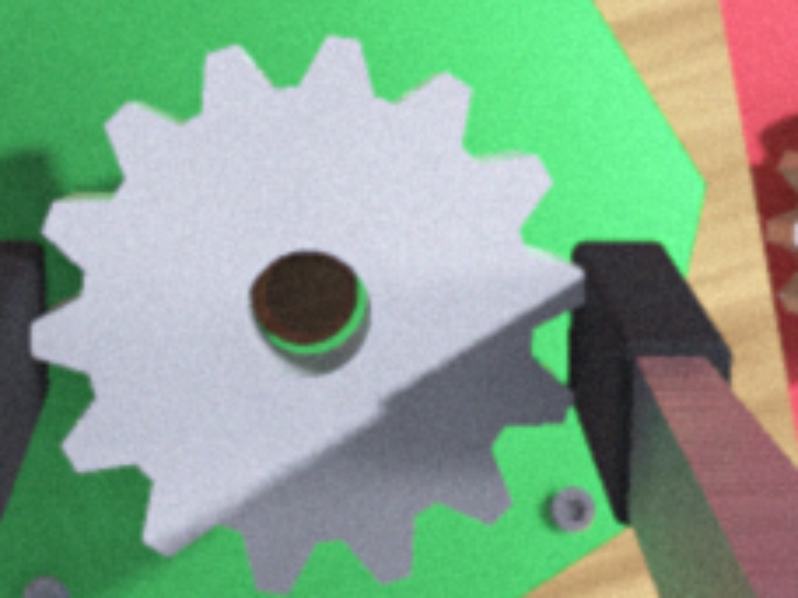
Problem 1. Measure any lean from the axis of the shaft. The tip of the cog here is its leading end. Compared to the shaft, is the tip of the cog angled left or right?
Right.
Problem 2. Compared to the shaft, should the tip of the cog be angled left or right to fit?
Left.
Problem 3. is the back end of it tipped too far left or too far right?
left
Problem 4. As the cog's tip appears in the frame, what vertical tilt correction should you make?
Tip tilted down
